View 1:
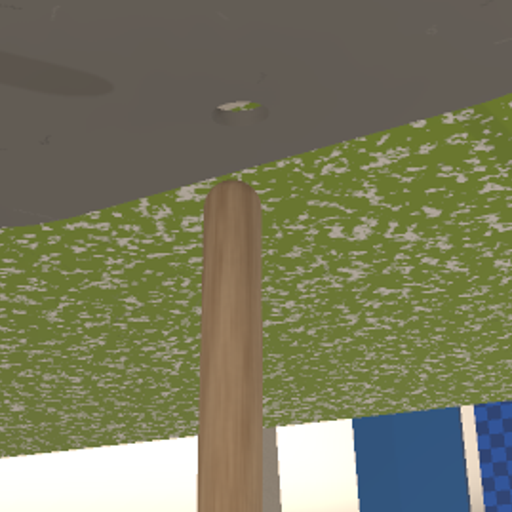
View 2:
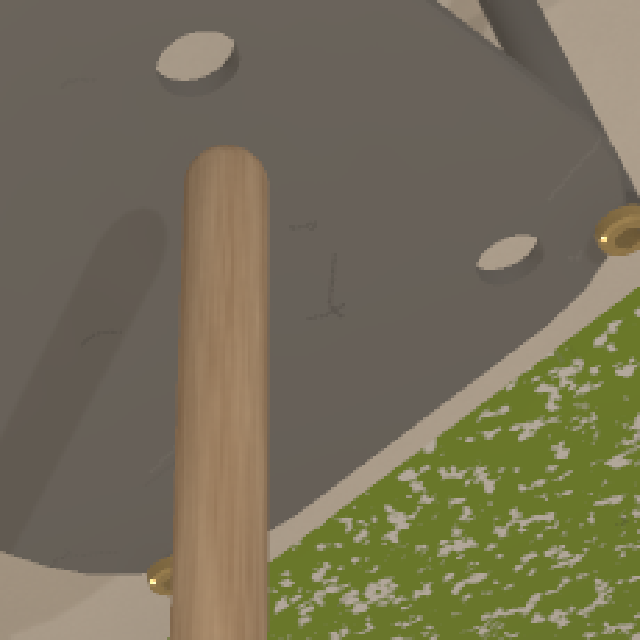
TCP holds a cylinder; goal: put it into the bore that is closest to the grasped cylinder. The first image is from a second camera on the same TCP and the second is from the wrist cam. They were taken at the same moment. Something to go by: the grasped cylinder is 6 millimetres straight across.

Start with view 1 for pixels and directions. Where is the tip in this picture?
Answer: (232, 185)
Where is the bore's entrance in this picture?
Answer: (239, 114)
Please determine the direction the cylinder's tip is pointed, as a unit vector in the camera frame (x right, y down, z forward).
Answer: [-0.01, -0.85, 0.53]
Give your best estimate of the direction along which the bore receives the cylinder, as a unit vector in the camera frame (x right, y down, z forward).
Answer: [-0.07, -0.96, 0.27]
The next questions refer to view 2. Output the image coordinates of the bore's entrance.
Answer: (198, 64)
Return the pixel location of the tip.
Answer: (226, 154)
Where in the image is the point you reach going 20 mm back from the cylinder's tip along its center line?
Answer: (222, 397)
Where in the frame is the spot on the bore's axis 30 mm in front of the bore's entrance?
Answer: (311, 378)
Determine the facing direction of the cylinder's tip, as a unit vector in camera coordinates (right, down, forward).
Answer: [-0.01, -0.85, 0.53]
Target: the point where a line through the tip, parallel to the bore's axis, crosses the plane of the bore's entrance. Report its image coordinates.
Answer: (199, 77)
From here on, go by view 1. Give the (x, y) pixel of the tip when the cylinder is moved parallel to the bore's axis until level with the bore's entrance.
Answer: (228, 114)
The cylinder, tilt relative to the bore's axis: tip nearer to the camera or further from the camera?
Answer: Further
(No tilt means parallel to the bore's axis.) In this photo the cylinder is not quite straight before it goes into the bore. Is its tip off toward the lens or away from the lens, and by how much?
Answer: Away from the lens, 16.3°
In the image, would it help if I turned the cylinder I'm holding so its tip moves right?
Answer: No
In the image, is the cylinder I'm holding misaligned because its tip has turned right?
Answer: Yes
